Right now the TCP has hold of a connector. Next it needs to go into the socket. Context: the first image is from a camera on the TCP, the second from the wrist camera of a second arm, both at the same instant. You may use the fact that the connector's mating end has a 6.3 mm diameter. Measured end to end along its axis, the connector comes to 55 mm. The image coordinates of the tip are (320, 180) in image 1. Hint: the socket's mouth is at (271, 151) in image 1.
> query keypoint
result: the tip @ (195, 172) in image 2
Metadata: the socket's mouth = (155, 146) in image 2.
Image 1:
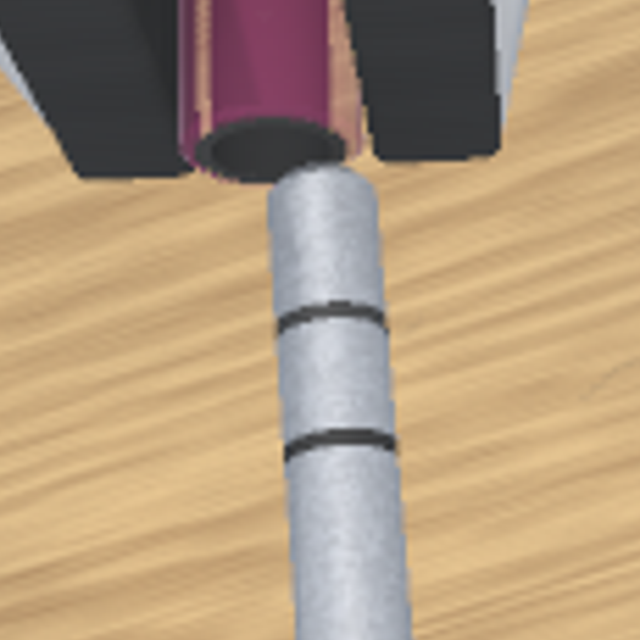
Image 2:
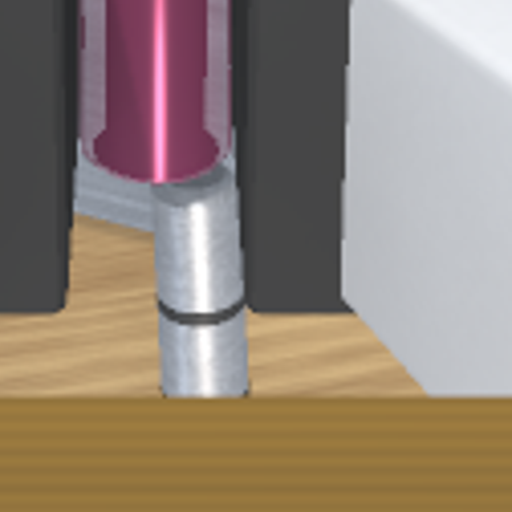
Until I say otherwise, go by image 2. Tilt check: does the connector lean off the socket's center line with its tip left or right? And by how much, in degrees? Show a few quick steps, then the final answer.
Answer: Tip at (195, 172)
10 mm back along its center line: (201, 300)
If it were straight, that would be at (194, 299)
The difference has a component of 6.6 px right
At about 13.89 px/mm, that's 6.6 / 13.89 = 0.5 mm
Its tail end leans asin(0.5 / 10) = 3° that way, so its tip points left
So: Left, 3°
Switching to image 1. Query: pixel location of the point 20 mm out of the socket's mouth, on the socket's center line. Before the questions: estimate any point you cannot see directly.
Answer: (277, 479)
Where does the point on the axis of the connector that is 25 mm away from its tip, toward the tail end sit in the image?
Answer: (351, 594)
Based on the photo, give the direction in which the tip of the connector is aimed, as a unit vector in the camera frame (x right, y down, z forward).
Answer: [-0.07, -0.94, 0.33]
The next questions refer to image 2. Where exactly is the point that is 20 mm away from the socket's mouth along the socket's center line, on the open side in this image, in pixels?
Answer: (155, 396)
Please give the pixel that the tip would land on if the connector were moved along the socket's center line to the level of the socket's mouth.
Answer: (195, 146)
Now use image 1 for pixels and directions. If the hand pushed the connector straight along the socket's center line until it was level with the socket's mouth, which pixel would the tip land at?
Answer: (319, 148)
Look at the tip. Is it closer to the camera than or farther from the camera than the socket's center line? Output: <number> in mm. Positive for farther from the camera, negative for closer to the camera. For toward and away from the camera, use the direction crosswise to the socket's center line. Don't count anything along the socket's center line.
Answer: -0.3
